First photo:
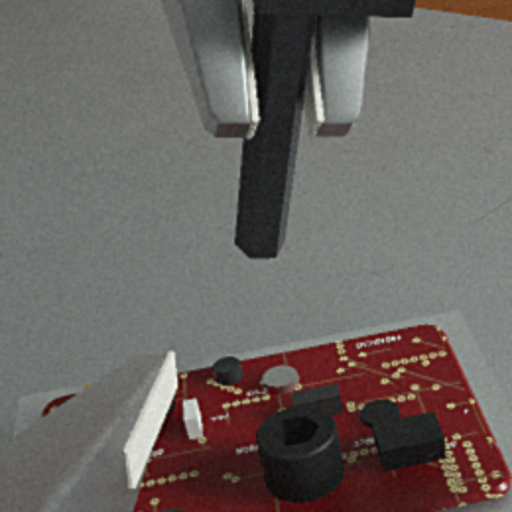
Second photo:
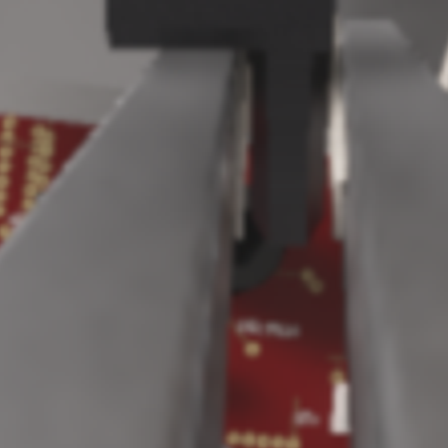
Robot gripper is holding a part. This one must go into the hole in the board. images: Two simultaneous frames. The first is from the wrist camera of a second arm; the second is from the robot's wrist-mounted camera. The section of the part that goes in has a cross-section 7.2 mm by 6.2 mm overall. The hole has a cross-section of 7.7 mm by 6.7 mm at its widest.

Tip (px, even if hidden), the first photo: (259, 245)
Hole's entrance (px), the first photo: (296, 430)
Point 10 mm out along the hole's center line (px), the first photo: (286, 380)
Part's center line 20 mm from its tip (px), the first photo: (272, 130)
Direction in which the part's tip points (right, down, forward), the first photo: [-0.19, 0.63, 0.75]
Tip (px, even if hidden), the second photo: (287, 218)
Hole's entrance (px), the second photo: (233, 236)
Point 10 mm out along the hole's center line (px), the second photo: (248, 227)
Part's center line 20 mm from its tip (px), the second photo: (288, 125)
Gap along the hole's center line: 32.8 mm
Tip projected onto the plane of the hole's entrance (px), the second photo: (231, 250)
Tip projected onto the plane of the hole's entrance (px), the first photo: (295, 424)
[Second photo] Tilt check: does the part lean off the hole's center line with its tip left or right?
Right
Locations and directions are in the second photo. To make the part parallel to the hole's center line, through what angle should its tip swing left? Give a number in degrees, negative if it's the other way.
10.9
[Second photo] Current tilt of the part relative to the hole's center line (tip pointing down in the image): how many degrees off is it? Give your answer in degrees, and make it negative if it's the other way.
17.8
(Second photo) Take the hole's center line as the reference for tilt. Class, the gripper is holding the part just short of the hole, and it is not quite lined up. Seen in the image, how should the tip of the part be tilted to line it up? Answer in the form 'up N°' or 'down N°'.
up 17.8°
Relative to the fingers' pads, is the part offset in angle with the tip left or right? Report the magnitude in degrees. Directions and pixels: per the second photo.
0.0 degrees
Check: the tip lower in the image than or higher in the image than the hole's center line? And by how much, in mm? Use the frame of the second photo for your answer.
1.7 mm lower
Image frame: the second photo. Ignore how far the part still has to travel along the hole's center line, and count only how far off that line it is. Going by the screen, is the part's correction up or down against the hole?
The correction is up on the screen.
